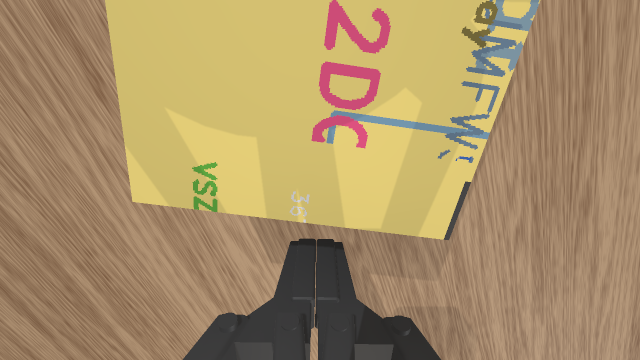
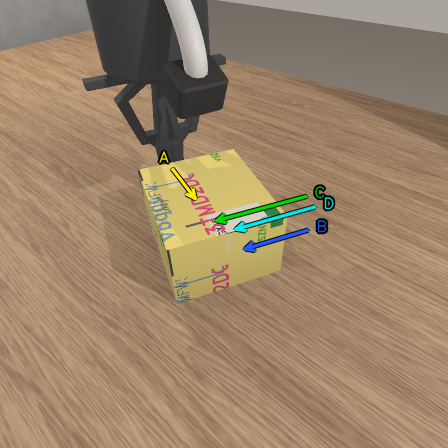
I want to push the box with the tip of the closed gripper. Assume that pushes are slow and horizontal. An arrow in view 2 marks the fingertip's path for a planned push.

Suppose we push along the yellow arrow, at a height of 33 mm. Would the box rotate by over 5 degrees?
No.
